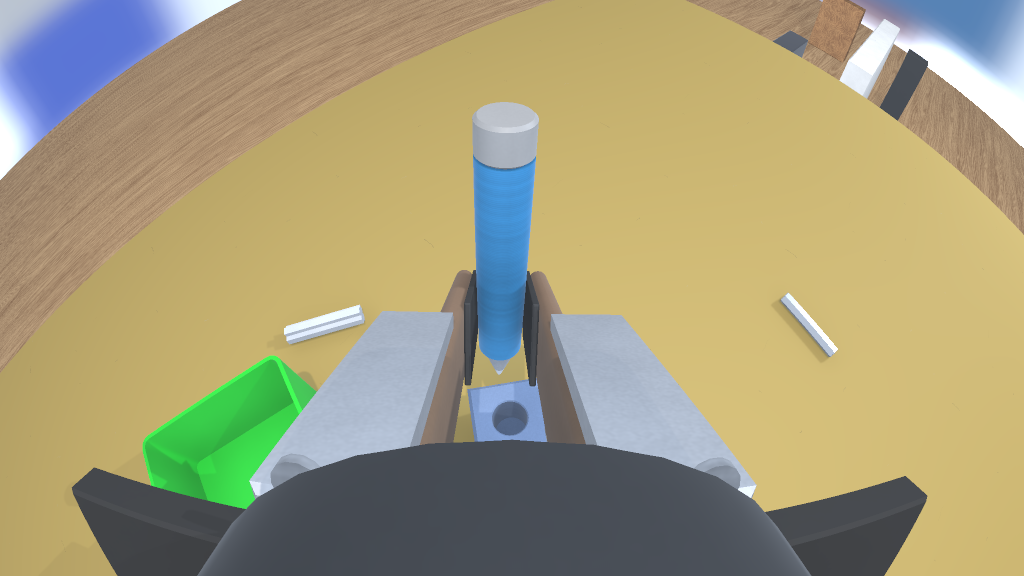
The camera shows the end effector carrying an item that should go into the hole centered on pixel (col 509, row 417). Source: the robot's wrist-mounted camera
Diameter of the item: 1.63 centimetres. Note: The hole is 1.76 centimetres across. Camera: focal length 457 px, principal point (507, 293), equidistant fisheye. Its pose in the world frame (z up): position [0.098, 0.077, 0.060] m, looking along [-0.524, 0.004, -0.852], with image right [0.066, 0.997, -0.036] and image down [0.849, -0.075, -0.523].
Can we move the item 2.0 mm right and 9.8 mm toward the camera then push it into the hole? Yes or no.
No. Tilt the item's upper end 5 degrees left and 9 degrees toward the camera, pivoting on its bottom. Then make that move, and guide it straight in.

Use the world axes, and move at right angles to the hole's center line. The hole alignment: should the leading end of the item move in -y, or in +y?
+y

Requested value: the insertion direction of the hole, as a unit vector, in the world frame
[0.00, 0.00, -1.00]

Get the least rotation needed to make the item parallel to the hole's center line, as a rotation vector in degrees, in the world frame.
[4, 10, 0]

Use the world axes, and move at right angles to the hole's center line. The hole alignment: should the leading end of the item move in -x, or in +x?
+x

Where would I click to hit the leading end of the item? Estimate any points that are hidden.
(499, 372)

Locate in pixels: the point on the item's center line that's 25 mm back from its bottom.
(499, 338)

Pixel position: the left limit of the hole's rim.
(492, 420)

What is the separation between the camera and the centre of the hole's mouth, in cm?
22.8 cm

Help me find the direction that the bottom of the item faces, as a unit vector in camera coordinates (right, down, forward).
[-0.03, 0.66, 0.75]

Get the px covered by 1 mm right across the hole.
2.0

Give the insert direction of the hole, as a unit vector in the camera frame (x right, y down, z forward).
[0.04, 0.52, 0.85]

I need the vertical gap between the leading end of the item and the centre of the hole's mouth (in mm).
37.5 mm

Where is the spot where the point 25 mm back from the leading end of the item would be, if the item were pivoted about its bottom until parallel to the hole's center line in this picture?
(495, 348)

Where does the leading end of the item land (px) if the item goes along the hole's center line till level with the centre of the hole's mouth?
(503, 400)
